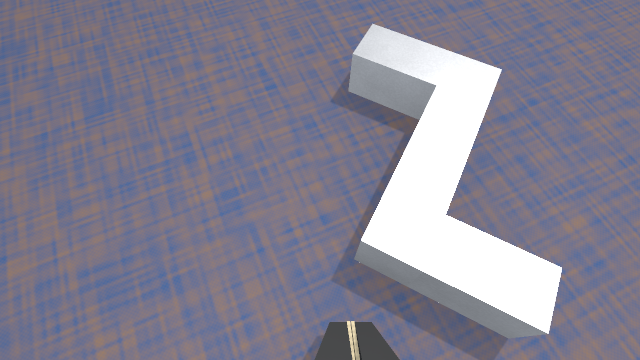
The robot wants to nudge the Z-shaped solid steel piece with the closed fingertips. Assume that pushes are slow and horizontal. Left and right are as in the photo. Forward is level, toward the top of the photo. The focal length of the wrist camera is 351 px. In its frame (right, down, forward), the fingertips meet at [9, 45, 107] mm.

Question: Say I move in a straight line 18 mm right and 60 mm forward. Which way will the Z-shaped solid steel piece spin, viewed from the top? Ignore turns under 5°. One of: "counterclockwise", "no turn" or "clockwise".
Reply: clockwise
